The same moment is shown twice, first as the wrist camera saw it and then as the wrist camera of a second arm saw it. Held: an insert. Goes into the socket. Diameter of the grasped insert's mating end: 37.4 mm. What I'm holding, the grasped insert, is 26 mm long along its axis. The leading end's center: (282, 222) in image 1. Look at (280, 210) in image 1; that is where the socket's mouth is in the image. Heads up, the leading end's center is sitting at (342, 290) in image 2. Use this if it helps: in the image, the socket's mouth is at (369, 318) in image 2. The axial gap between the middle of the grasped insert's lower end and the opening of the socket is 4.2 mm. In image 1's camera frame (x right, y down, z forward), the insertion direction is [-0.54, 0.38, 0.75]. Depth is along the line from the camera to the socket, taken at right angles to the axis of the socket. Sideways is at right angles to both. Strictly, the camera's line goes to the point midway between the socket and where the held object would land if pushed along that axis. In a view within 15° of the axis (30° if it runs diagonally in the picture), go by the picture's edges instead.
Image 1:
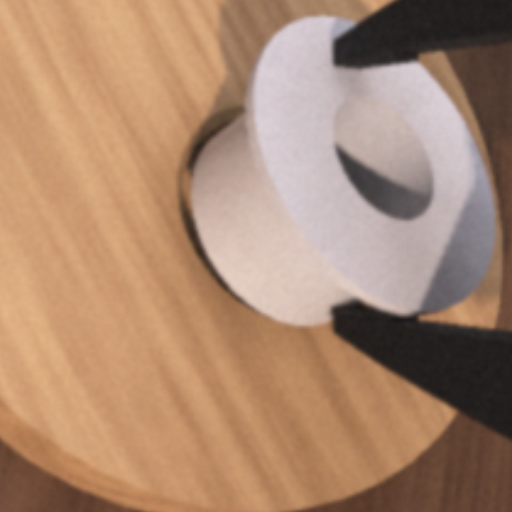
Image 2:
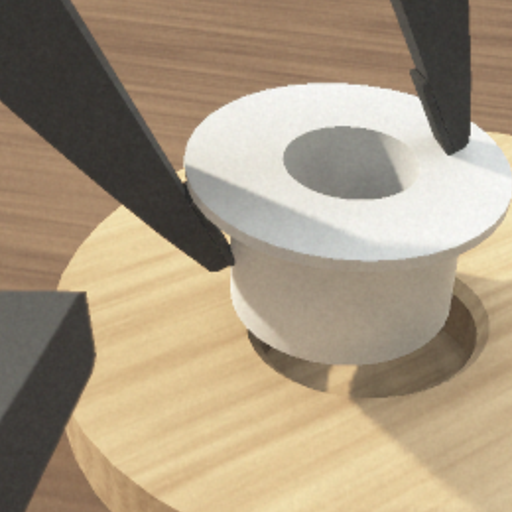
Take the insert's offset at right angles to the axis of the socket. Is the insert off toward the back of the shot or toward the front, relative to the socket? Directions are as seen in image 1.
Toward the front
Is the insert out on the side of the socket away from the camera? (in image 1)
No
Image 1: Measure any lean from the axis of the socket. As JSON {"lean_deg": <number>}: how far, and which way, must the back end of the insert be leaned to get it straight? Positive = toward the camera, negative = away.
{"lean_deg": 5.4}
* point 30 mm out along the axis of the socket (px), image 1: (387, 139)
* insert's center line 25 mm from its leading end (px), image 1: (382, 158)
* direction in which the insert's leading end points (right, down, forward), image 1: [-0.60, 0.41, 0.69]
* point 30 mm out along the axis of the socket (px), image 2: (373, 162)
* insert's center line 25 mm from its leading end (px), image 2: (352, 165)
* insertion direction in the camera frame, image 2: [-0.06, 0.81, 0.58]
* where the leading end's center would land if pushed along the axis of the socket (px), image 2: (342, 310)
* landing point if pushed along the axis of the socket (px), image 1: (269, 230)
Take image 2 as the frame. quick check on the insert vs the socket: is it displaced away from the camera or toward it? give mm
away from the camera, 2.3 mm
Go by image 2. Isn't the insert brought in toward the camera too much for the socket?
No
